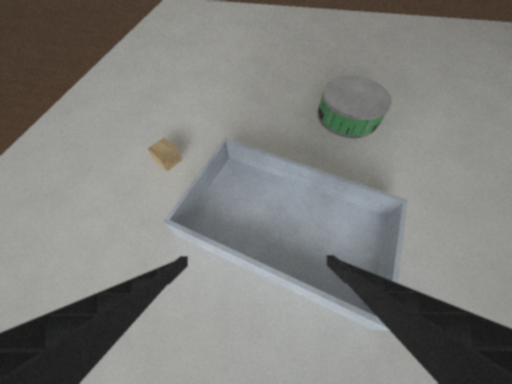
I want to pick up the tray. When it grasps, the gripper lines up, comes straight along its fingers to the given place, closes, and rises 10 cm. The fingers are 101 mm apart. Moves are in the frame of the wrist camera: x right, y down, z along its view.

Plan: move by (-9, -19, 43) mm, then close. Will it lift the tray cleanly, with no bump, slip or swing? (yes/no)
no

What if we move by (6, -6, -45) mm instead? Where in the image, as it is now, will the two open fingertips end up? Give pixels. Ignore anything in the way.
(173, 276) and (365, 275)

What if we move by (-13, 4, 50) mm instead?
(191, 248) and (296, 247)

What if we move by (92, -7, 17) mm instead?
(308, 246) and (433, 245)

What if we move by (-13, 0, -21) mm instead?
(157, 271) and (316, 270)

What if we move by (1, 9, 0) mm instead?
(189, 274) and (327, 273)

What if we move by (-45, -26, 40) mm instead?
(152, 218) and (263, 218)

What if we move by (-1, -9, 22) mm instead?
(195, 242) and (316, 241)
